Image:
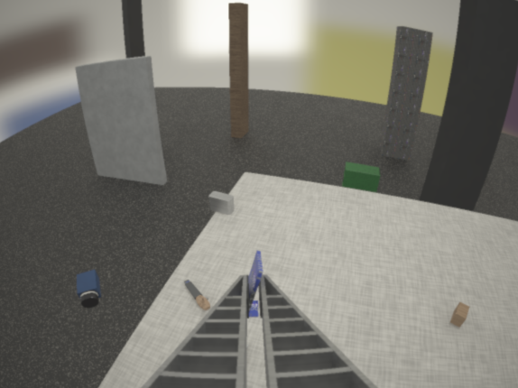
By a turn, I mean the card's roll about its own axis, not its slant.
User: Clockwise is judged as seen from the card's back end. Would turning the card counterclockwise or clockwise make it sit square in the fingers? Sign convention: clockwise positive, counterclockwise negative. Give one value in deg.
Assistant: -18
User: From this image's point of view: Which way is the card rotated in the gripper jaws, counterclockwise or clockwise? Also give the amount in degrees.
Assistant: Clockwise, 18 degrees
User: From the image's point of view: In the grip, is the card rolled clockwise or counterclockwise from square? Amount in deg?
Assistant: Clockwise, 18 degrees
